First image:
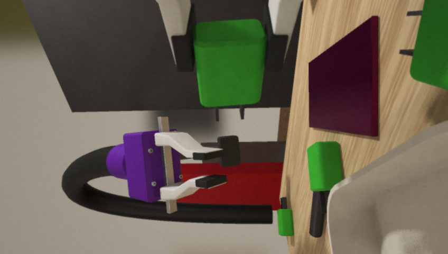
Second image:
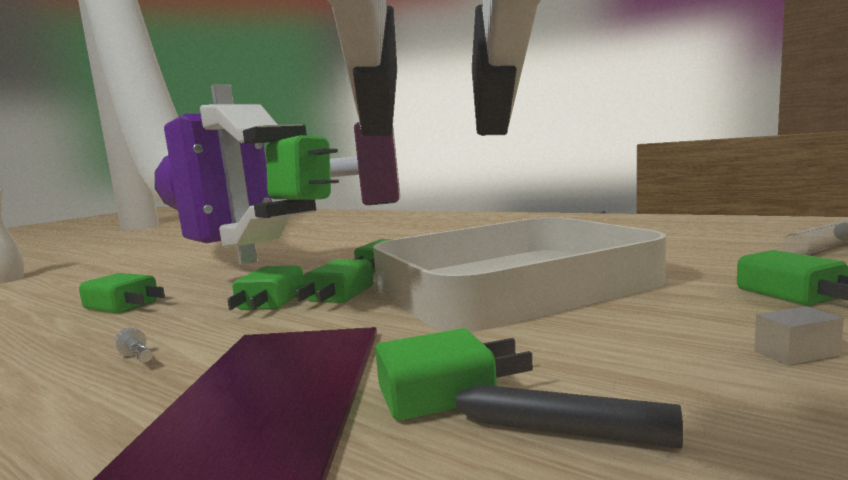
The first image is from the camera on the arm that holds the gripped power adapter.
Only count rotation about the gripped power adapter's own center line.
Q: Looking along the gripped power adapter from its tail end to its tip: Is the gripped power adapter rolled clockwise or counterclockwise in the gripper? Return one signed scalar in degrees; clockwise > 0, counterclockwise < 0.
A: -6
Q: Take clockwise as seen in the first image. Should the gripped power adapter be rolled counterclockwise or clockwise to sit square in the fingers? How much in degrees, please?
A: clockwise, 6 deg
